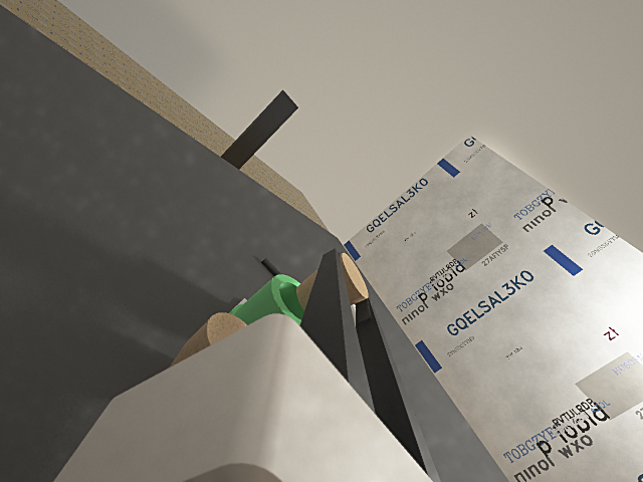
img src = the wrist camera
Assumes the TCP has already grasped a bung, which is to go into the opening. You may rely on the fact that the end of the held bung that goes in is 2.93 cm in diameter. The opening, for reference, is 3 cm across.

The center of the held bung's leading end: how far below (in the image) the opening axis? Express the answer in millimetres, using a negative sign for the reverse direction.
4
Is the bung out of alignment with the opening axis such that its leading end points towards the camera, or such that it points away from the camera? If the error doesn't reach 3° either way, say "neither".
towards
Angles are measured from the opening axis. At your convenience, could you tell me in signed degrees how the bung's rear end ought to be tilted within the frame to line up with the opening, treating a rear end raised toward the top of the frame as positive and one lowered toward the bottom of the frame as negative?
+11°
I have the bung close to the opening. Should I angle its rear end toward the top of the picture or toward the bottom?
Top
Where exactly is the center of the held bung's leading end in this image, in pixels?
(306, 301)
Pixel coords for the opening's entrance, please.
(297, 301)
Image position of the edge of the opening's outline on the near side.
(287, 308)
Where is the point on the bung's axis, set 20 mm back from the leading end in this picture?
(332, 287)
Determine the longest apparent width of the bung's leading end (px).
35
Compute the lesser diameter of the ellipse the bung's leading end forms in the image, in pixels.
13
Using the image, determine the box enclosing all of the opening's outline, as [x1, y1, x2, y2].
[279, 282, 313, 321]
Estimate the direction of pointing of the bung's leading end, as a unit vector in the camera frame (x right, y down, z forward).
[-0.84, 0.49, 0.25]
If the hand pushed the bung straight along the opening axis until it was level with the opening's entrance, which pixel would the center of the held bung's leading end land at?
(301, 305)
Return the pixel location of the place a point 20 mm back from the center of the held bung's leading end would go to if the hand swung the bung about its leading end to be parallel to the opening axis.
(328, 282)
